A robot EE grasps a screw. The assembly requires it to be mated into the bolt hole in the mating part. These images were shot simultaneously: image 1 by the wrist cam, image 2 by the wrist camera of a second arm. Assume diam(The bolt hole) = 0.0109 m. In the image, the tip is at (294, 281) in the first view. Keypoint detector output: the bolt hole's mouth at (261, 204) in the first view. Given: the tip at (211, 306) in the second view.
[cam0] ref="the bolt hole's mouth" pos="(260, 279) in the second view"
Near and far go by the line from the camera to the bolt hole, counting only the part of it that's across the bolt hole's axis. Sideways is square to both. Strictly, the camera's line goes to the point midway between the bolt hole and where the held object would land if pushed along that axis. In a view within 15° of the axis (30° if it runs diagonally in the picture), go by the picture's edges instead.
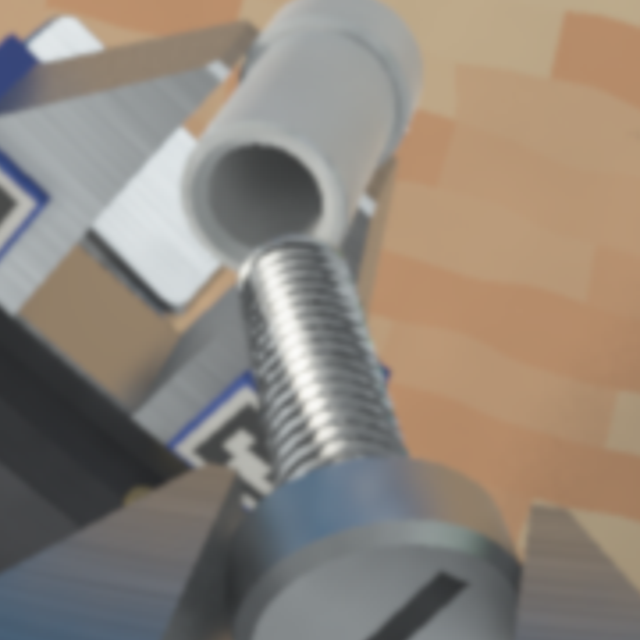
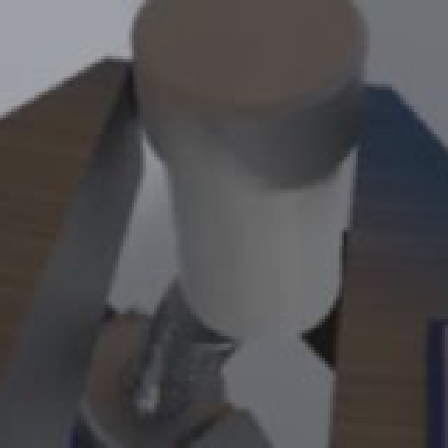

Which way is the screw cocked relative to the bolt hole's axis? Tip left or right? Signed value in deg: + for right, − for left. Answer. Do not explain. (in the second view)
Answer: 16
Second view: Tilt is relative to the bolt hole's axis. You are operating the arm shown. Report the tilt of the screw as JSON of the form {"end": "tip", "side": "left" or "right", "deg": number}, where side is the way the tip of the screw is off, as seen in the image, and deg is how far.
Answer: {"end": "tip", "side": "right", "deg": 16}
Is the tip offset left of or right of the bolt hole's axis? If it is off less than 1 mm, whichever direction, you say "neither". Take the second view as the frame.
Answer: left
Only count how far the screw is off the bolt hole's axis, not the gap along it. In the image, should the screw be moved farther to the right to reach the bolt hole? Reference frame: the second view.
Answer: Yes
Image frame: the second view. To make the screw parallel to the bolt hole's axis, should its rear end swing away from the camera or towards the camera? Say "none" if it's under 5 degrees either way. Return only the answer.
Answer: towards
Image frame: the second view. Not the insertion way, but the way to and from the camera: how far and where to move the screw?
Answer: 2.0 mm closer to the camera
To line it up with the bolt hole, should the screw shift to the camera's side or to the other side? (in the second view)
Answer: the camera's side
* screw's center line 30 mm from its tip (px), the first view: (358, 534)
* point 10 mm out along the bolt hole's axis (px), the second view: (263, 331)
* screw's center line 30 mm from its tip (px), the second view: (158, 380)
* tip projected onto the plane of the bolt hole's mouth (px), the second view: (206, 265)
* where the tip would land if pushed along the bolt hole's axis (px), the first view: (313, 239)
